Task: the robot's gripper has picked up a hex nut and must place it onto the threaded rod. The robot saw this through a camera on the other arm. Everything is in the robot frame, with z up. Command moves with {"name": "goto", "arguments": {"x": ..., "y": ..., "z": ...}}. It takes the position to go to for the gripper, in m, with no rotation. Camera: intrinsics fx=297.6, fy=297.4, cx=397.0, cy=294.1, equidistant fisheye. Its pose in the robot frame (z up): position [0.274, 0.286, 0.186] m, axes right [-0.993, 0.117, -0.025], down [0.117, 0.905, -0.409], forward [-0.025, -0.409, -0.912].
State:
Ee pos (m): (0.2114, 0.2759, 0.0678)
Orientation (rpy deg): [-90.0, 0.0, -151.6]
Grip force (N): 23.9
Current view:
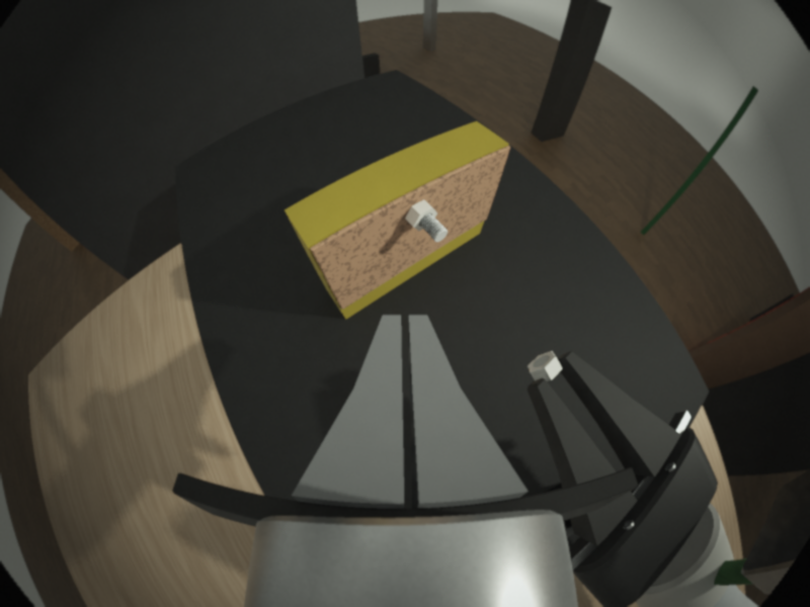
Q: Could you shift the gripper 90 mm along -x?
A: {"name": "goto", "arguments": {"x": 0.1214, "y": 0.2759, "z": 0.0678}}

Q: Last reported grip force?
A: 23.9 N
